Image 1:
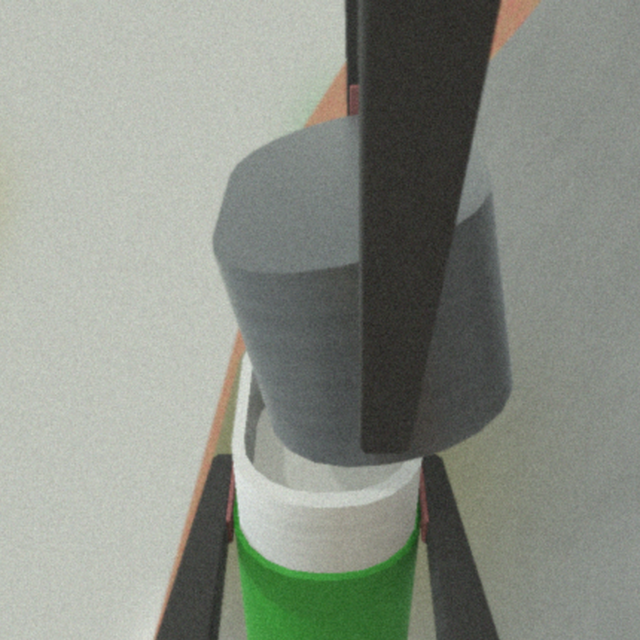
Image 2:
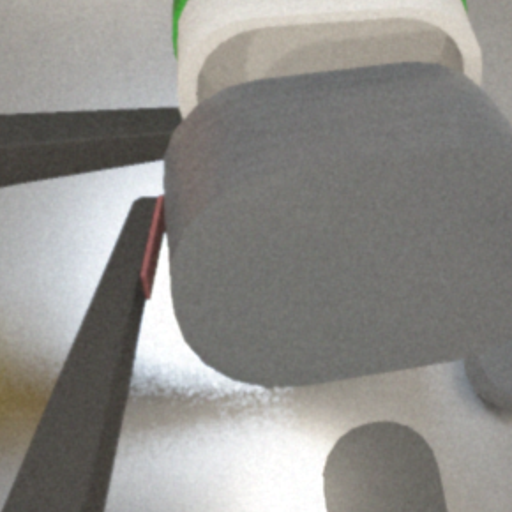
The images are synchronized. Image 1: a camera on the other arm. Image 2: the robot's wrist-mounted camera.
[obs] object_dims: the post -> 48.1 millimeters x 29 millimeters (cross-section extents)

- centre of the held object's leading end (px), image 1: (385, 353)
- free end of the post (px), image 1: (327, 399)
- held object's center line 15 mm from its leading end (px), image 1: (366, 265)
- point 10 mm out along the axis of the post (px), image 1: (327, 348)
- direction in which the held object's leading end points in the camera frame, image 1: [0.23, 0.77, 0.60]
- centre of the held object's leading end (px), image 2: (336, 171)
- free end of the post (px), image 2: (331, 90)
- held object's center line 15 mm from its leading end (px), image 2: (355, 221)
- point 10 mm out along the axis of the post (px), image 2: (339, 130)
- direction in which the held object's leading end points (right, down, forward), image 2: [-0.18, -0.49, 0.85]
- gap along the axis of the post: 9.3 mm
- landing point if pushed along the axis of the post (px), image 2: (329, 133)
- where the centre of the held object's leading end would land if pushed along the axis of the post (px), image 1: (382, 401)
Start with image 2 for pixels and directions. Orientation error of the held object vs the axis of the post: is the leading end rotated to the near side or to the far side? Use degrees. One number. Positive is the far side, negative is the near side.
12
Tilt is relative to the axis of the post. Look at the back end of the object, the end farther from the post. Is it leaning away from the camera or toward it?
Toward it
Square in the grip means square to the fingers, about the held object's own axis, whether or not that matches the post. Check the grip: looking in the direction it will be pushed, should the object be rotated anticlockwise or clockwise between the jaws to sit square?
It should be rotated clockwise between the jaws.
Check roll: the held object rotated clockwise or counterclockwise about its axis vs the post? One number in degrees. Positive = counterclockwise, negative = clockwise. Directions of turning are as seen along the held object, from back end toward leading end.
0
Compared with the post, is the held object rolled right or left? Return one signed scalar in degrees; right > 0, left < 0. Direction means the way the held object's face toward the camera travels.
0
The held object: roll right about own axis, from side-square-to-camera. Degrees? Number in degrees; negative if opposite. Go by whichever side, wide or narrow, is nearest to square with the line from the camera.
16
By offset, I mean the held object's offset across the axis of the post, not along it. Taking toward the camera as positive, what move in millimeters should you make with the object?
8.8 mm
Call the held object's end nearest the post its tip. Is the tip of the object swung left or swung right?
It's swung left.
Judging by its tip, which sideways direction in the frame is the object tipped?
Left
